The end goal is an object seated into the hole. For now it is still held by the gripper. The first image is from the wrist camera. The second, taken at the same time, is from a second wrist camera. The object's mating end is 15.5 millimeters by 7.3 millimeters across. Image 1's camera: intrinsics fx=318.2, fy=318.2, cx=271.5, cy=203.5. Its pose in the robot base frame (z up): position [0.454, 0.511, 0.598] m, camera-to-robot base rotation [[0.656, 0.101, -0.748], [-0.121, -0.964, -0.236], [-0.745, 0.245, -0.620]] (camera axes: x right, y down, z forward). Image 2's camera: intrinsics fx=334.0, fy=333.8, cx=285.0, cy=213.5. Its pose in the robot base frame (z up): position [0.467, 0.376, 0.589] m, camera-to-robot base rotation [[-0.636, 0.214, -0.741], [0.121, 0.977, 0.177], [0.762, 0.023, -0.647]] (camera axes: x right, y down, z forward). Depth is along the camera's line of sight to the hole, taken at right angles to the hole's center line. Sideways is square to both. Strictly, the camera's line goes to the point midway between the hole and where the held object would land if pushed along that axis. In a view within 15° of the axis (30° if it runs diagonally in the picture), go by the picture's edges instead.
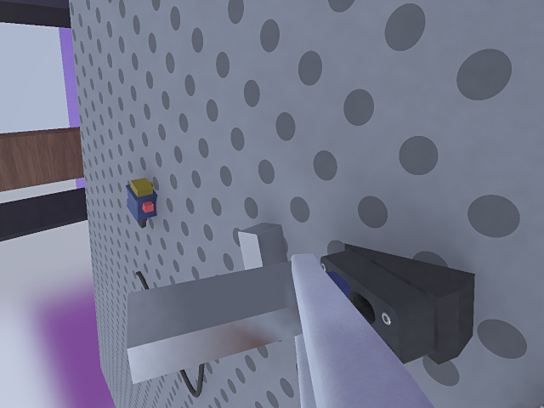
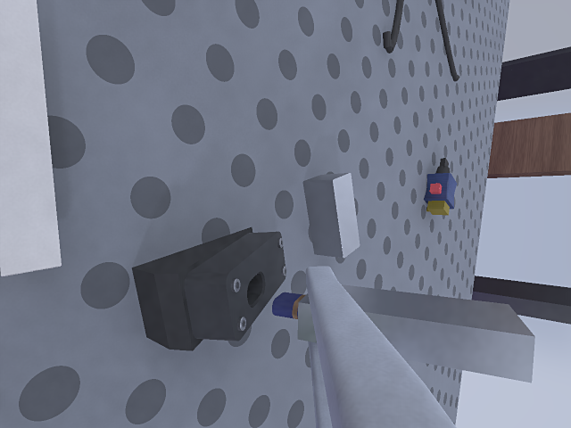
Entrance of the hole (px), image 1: [361, 306]
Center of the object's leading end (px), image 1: [340, 283]
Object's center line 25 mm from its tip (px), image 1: [290, 295]
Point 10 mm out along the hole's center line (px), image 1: [341, 312]
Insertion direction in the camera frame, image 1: [0.94, -0.19, 0.28]
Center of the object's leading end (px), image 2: [278, 303]
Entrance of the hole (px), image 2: [256, 288]
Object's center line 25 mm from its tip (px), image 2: [336, 311]
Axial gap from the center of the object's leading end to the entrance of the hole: 6.0 mm
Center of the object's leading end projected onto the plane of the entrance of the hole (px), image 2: [265, 303]
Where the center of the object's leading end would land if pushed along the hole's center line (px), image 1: [352, 280]
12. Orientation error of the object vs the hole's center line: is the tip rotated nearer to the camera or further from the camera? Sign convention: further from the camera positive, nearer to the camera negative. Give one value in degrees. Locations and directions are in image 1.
+7
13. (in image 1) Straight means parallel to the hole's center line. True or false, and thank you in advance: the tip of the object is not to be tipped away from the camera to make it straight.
True
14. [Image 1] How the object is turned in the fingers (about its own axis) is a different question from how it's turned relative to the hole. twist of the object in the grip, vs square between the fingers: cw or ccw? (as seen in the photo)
cw
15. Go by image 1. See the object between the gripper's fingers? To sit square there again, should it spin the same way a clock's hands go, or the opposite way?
It should spin the opposite way to a clock's hands, by 8°.
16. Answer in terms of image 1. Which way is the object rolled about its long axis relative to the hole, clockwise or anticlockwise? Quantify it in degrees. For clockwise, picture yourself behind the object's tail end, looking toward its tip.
8° clockwise
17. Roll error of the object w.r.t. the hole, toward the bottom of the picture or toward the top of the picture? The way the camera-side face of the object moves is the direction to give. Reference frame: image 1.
Down
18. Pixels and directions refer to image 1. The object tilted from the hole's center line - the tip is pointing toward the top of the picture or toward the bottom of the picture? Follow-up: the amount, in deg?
2° down
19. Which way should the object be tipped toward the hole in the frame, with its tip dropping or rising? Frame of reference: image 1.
rising
